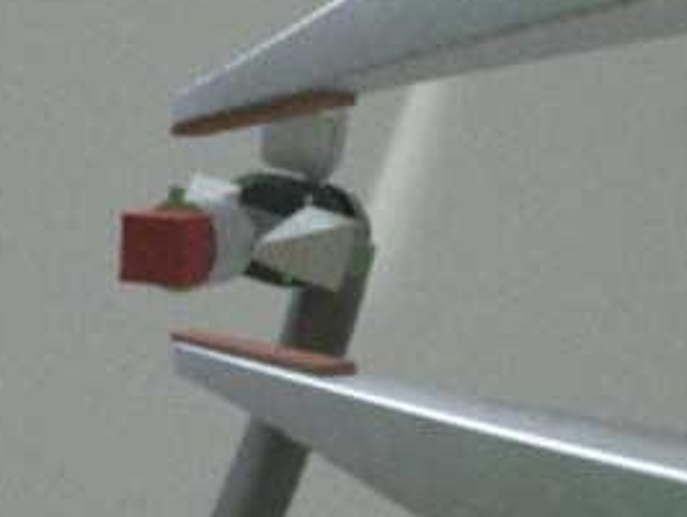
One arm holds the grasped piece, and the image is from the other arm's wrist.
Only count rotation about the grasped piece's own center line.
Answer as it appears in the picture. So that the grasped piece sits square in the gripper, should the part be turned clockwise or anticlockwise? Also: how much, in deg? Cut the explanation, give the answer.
Clockwise, 12°
